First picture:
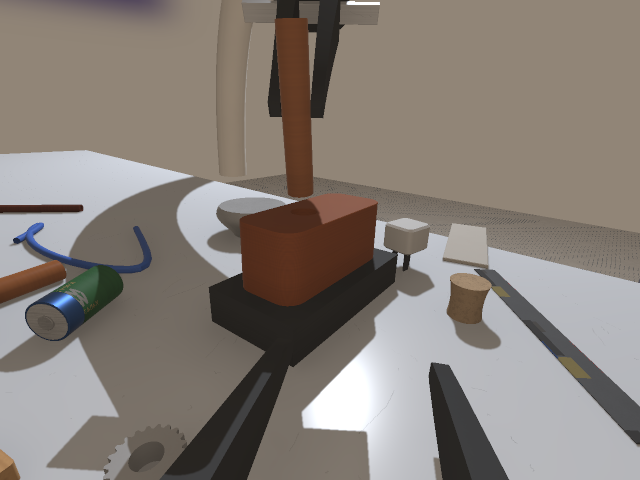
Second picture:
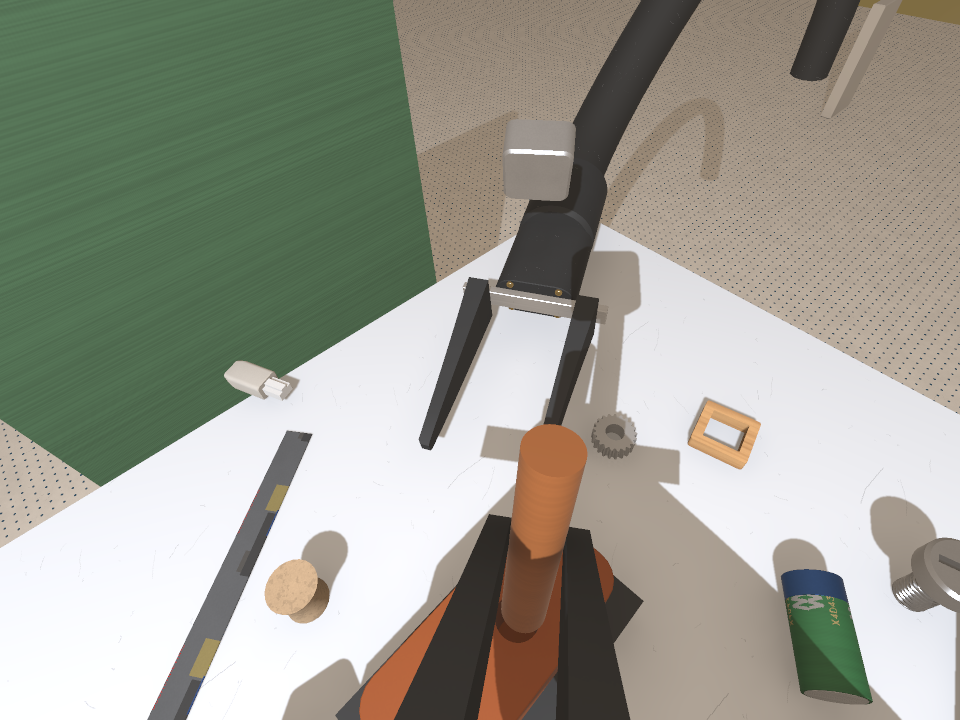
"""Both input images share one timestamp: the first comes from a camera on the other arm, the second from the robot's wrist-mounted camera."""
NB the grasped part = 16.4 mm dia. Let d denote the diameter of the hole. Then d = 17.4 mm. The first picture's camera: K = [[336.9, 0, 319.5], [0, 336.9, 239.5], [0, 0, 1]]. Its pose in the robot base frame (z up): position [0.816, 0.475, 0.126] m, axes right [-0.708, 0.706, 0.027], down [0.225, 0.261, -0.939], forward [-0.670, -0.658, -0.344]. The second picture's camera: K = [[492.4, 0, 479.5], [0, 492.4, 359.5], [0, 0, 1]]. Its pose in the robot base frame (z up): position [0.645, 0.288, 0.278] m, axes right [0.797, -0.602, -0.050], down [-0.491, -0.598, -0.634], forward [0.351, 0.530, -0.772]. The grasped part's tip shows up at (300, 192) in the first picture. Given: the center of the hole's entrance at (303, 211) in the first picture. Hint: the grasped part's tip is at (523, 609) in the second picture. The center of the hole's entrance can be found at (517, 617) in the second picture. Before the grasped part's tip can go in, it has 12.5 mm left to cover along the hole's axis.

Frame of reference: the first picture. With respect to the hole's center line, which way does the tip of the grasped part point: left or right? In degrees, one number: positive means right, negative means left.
+3
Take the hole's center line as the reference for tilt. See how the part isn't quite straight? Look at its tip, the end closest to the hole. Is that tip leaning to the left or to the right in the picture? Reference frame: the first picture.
Right
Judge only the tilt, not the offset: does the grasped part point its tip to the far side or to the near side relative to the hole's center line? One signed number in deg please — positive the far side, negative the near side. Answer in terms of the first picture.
+10
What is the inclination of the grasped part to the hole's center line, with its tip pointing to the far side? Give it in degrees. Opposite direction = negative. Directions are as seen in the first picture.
+10
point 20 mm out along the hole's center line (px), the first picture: (304, 180)
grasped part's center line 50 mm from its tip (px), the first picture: (296, 108)
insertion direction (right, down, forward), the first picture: [-0.03, 0.94, 0.34]
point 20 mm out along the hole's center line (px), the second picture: (517, 604)
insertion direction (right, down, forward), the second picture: [0.05, 0.63, 0.77]
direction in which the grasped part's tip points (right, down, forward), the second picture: [-0.02, 0.76, 0.65]
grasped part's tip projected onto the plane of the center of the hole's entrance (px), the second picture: (522, 617)
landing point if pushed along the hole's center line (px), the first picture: (300, 211)
